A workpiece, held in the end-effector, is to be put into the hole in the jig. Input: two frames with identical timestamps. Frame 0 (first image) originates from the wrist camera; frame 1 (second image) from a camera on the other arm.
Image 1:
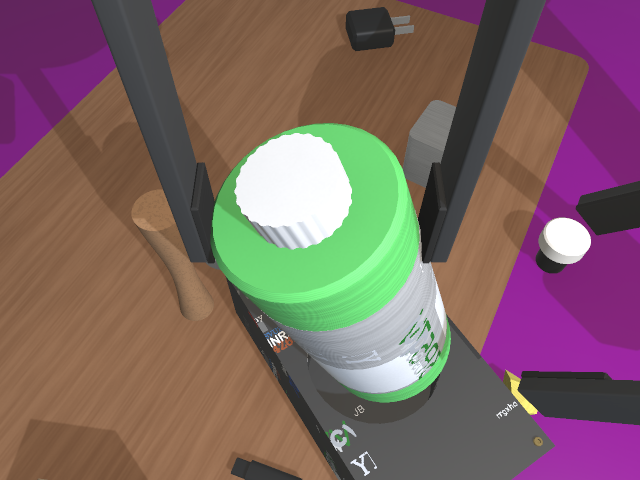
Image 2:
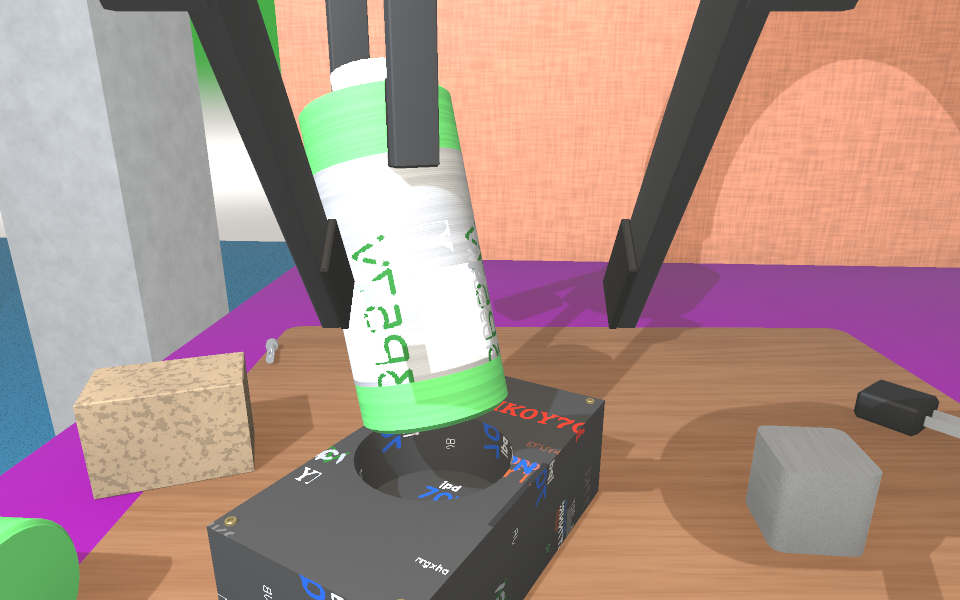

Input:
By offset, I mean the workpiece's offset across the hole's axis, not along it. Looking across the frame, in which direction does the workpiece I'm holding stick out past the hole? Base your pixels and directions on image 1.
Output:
To the right.
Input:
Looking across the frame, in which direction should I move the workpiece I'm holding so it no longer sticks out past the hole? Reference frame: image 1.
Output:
To the left.
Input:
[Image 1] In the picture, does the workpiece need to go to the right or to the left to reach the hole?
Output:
It needs to go to the left.
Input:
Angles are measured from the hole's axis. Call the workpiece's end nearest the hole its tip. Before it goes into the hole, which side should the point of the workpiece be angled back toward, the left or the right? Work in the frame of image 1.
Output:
It should be angled back toward the left.
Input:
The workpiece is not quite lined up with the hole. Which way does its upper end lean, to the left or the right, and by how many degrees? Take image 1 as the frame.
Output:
To the left, 15°
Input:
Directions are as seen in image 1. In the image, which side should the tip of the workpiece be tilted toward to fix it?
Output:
Left
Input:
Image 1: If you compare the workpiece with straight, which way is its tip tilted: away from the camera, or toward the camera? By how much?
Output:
Away from the camera, 9 degrees
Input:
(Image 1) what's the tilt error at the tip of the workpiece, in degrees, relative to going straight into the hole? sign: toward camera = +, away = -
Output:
-9°
